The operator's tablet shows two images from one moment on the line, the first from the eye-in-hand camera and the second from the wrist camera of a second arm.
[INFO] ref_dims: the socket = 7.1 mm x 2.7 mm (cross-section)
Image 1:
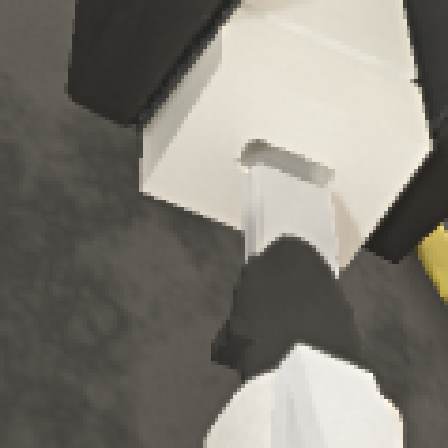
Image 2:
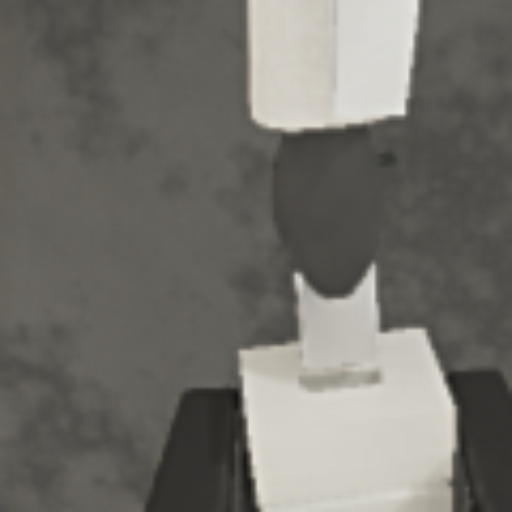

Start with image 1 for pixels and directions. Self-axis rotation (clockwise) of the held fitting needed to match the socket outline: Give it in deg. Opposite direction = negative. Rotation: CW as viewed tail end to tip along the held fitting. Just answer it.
0
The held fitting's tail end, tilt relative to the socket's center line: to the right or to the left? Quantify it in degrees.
0°
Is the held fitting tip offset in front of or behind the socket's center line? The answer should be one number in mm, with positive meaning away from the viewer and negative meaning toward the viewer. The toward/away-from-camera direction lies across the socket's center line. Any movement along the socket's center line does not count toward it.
0.0
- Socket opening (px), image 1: x=286, y=169
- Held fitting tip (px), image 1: x=287, y=187
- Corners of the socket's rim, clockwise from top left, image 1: x=252, y=139, x=335, y=173, x=318, y=198, x=235, y=165
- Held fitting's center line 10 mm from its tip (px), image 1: x=293, y=282
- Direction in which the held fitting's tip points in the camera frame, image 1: [-0.06, -0.49, 0.87]
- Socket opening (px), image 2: x=341, y=378
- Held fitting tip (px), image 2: x=340, y=358
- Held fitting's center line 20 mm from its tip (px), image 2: x=325, y=147
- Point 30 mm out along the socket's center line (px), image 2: x=319, y=52
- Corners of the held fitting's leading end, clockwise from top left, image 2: x=301, y=356, x=375, y=346, x=380, y=361, x=304, y=371
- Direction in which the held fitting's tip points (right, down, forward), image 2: [0.04, 0.88, 0.47]
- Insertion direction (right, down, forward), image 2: [0.04, 0.88, 0.48]
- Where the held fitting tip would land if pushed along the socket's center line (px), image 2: x=341, y=378
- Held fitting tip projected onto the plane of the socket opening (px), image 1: x=285, y=169
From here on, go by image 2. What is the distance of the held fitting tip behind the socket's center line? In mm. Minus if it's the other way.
0.0
